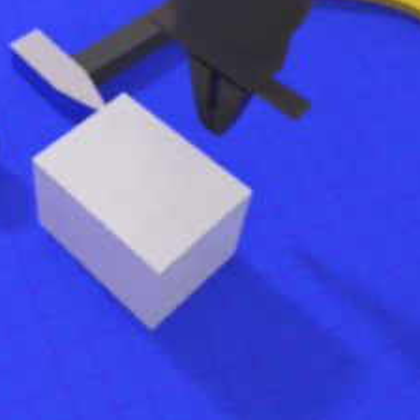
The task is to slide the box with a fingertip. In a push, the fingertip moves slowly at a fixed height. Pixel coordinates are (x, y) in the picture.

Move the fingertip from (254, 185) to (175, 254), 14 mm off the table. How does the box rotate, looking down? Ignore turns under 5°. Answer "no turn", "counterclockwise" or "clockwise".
clockwise
